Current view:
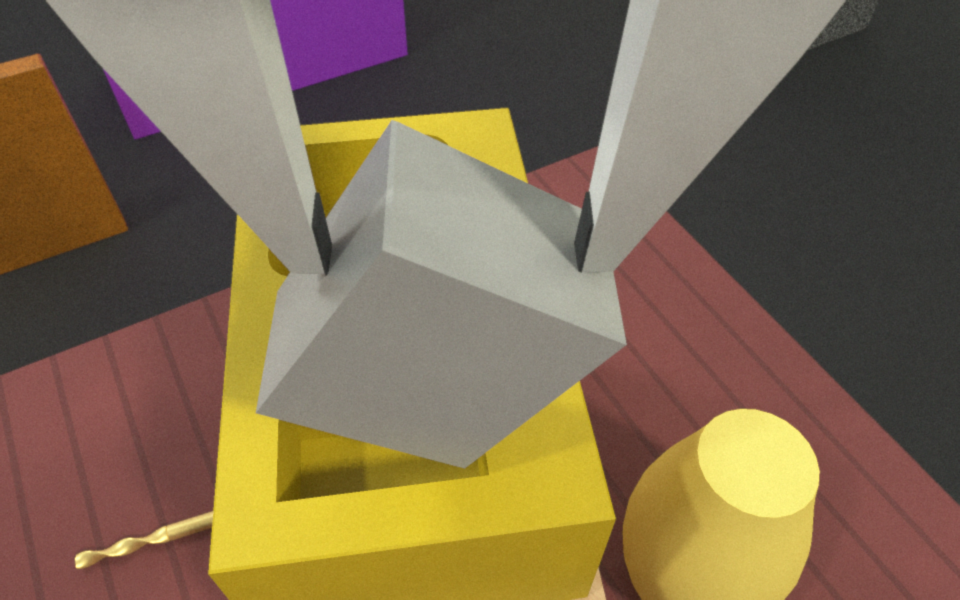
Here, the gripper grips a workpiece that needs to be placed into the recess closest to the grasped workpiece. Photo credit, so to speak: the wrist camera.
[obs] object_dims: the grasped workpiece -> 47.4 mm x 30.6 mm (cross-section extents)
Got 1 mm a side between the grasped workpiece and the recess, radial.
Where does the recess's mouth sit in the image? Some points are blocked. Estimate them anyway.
(379, 427)

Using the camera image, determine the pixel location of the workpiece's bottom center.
(369, 381)

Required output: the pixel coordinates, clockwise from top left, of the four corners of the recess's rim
(279, 382), (470, 360), (489, 475), (276, 502)

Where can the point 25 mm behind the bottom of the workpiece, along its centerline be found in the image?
(425, 322)

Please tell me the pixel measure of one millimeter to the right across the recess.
4.1

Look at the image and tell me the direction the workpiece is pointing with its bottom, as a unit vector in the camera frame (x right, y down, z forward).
[-0.54, 0.54, 0.65]

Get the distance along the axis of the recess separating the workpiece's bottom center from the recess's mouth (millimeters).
23.4

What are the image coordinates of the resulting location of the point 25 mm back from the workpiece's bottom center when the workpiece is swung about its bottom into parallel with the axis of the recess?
(355, 312)

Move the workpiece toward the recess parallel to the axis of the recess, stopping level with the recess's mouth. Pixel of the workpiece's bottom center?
(380, 433)

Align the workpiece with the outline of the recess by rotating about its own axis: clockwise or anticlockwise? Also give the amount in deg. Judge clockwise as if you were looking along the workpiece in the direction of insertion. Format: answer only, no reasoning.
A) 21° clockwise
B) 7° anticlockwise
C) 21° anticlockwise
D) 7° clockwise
B

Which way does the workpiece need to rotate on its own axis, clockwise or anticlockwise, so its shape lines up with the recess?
anticlockwise

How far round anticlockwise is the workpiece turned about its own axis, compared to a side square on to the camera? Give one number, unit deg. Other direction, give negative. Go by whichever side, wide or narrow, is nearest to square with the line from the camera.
32

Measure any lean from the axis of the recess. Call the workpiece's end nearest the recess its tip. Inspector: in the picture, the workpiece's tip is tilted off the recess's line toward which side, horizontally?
Left

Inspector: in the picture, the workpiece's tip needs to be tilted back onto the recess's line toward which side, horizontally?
Right

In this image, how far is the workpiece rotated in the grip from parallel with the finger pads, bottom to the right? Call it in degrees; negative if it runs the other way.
-31

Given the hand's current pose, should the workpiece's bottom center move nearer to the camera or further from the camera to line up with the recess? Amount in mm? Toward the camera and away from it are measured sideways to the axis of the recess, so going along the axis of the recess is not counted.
1.8 mm further
